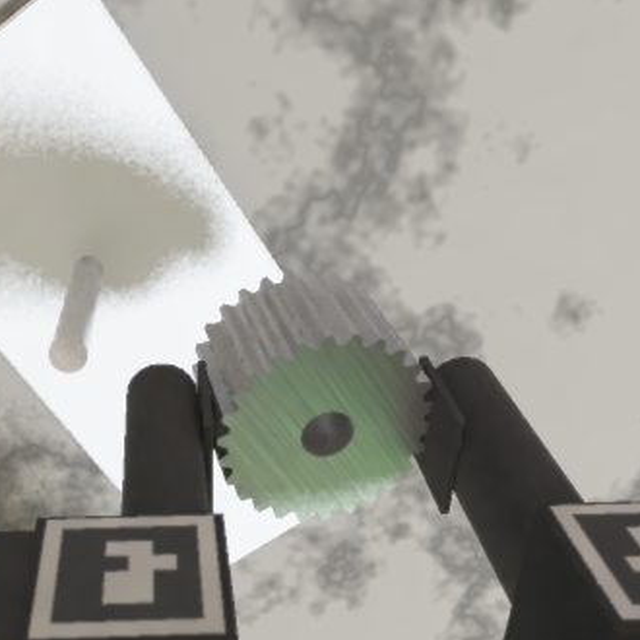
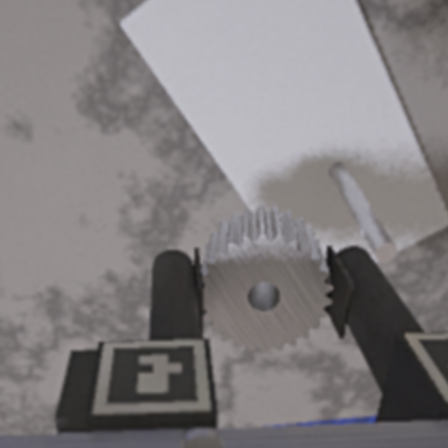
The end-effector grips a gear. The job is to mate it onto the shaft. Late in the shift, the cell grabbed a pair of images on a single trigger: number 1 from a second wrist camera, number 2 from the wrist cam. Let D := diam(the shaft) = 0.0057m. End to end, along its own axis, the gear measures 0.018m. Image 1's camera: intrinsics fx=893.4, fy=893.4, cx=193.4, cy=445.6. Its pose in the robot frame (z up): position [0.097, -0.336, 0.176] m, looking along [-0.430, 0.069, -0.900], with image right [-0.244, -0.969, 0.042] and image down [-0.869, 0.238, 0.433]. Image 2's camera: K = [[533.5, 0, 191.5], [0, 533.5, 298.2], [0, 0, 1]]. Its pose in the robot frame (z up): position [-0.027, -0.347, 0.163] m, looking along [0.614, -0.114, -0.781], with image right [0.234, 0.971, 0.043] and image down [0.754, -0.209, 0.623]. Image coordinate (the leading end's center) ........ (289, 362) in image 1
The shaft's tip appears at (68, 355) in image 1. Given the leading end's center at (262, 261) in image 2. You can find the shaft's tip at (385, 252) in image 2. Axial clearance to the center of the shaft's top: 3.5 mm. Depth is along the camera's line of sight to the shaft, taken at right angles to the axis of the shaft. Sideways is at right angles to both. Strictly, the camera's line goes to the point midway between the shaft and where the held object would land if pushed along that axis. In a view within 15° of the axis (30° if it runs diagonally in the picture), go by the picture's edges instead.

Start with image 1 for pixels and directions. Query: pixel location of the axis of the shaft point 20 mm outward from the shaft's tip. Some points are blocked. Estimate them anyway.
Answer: (54, 410)

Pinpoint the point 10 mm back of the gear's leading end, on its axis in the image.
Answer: (309, 400)

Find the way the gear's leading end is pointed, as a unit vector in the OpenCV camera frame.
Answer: [-0.18, -0.58, 0.80]

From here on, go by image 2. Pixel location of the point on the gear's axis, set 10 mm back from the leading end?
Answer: (263, 280)

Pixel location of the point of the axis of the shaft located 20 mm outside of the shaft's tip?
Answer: (415, 303)

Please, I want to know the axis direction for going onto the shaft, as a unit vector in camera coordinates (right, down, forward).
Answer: [-0.04, -0.62, 0.78]

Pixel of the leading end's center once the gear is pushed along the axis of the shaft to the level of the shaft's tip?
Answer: (260, 253)

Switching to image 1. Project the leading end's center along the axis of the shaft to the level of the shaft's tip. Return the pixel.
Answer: (286, 354)

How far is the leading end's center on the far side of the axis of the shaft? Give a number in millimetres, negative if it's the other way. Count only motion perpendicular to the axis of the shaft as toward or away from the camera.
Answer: 2.4

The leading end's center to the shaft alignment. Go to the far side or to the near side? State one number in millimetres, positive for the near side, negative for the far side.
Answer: 2.4

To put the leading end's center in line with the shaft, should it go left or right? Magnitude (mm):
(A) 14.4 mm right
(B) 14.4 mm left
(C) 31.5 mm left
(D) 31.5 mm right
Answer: C

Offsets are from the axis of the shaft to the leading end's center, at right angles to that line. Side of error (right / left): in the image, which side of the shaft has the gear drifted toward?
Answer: Right

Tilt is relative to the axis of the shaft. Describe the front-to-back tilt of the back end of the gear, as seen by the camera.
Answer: Leaning away from the camera

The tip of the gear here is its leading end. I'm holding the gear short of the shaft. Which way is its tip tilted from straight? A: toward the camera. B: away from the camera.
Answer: A

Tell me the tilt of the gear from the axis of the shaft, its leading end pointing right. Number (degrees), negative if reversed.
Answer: -7.1

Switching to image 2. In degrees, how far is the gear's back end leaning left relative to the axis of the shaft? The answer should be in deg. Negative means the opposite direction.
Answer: 2.3

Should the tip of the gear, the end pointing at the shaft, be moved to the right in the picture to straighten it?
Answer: No
